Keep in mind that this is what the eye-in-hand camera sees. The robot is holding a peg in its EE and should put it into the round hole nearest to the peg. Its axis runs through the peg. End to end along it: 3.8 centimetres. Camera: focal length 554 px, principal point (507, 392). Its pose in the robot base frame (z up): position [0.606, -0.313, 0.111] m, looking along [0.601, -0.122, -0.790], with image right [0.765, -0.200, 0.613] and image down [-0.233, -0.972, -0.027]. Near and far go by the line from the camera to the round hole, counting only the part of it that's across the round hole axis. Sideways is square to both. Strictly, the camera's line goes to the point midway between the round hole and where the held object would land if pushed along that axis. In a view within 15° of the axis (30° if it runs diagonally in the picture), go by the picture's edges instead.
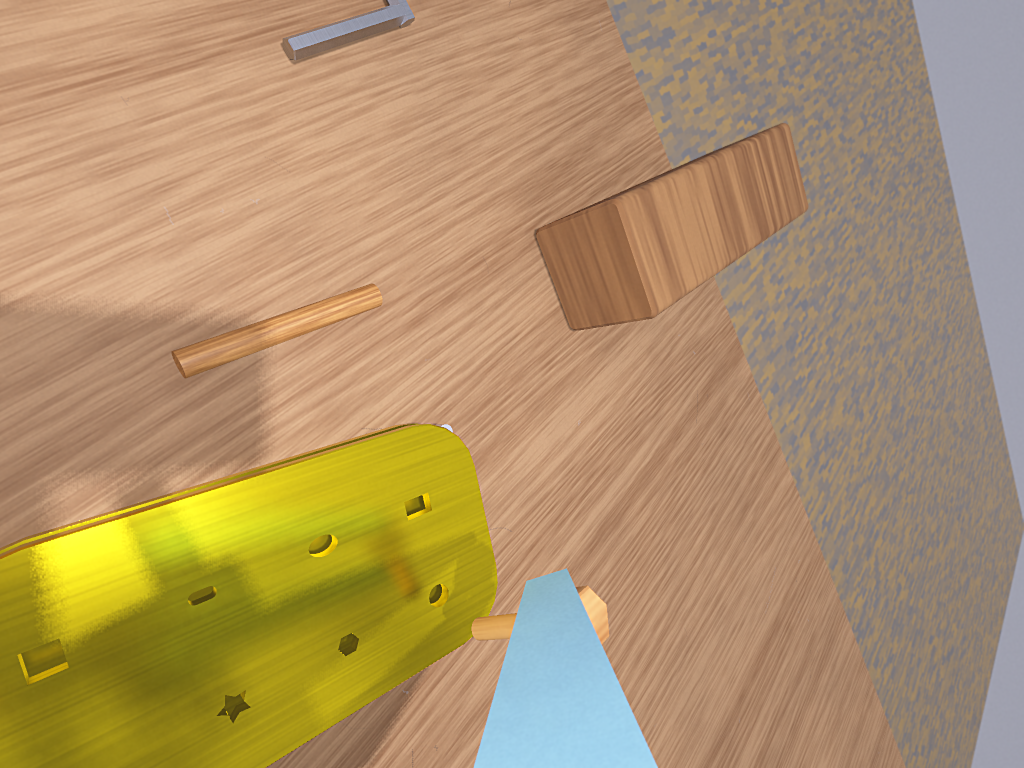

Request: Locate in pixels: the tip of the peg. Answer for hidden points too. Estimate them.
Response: (479, 628)
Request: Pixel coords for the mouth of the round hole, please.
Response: (439, 595)
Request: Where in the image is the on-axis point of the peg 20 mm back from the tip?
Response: (533, 624)
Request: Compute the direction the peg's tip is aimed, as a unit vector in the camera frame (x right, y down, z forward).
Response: [-0.69, 0.33, 0.65]
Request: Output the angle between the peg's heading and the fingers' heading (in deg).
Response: 57 degrees
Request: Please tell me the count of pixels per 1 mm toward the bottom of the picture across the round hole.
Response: 3.7
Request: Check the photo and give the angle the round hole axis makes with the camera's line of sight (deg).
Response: 35 degrees
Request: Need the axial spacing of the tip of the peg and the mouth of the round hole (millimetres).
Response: 17.9 mm
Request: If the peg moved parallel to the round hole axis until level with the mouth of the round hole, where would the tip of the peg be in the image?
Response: (444, 609)
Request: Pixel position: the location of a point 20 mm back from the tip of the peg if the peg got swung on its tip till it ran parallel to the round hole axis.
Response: (527, 654)
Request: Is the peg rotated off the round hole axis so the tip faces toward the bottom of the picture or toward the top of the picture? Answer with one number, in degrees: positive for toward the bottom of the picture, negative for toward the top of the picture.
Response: 20
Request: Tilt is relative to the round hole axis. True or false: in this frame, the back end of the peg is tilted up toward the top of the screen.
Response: True
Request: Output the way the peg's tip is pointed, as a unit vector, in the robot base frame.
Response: [-0.22, -0.27, -0.94]
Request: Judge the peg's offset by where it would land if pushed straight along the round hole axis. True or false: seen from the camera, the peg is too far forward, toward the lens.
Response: False
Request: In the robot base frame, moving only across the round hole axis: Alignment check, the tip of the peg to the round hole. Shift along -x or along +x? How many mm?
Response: -x, 0.8 mm
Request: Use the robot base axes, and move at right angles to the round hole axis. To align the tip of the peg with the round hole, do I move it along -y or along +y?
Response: +y
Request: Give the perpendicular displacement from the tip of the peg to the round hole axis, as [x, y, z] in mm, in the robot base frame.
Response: [-0.8, 4.9, 0.0]
